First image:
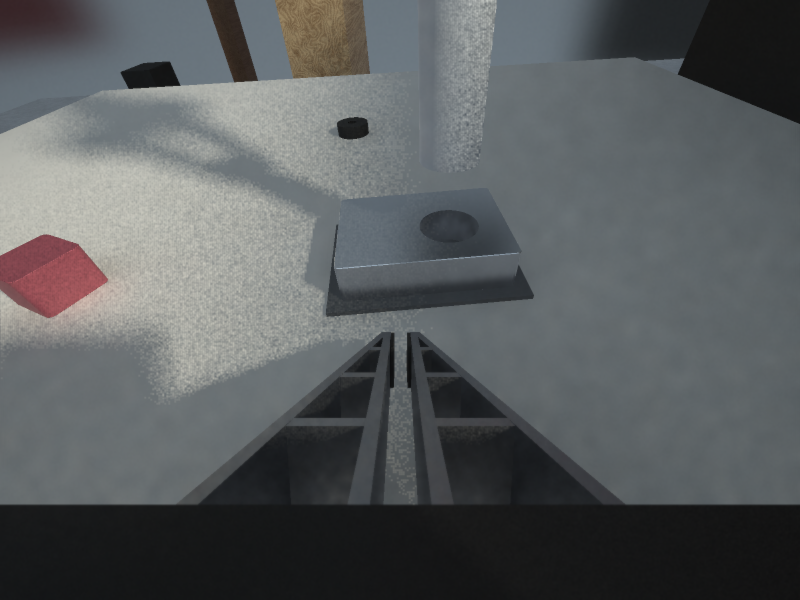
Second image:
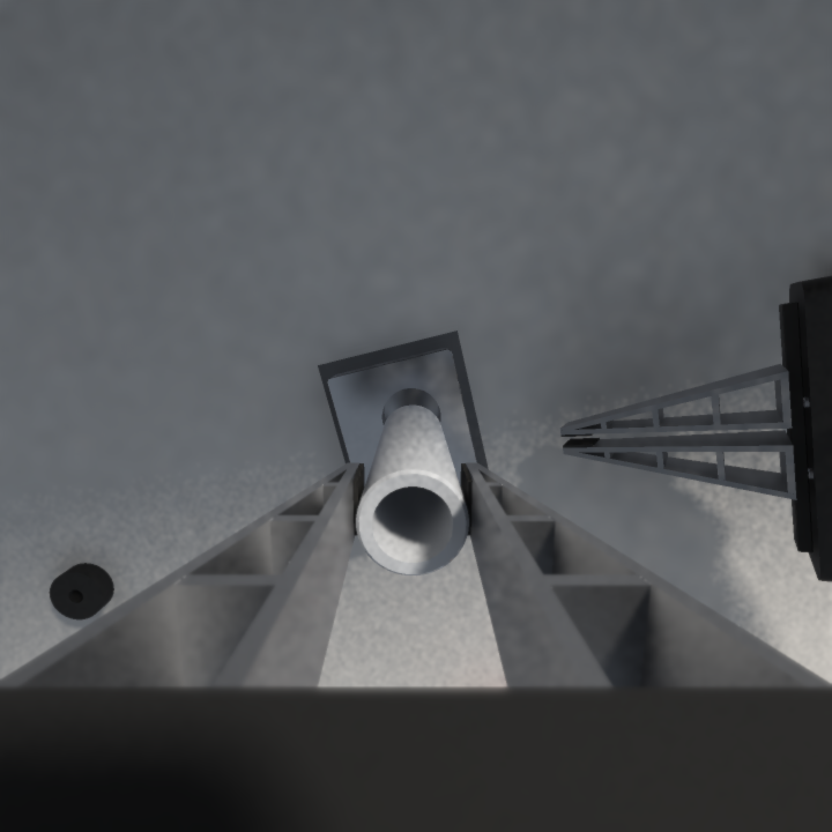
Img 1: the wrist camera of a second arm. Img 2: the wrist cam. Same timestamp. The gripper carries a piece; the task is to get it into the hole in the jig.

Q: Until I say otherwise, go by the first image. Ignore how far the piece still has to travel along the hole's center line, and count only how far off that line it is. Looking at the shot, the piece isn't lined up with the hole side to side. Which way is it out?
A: Left

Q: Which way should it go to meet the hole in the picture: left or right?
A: Right
